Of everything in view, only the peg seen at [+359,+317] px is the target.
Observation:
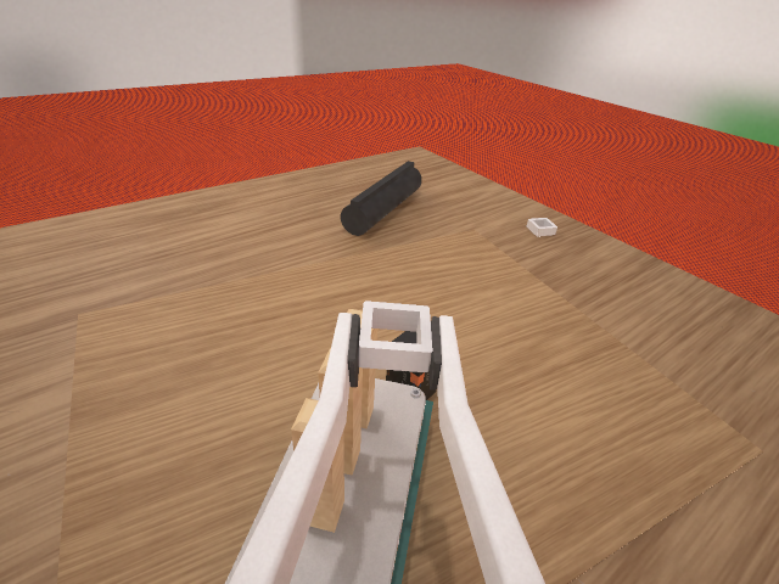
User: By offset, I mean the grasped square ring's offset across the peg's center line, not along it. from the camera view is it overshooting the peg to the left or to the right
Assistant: to the right
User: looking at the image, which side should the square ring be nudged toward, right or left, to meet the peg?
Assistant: left
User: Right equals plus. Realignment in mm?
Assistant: -12.4 mm
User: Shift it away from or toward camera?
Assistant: Away
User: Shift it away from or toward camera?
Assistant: Away
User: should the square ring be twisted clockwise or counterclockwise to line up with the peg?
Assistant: clockwise
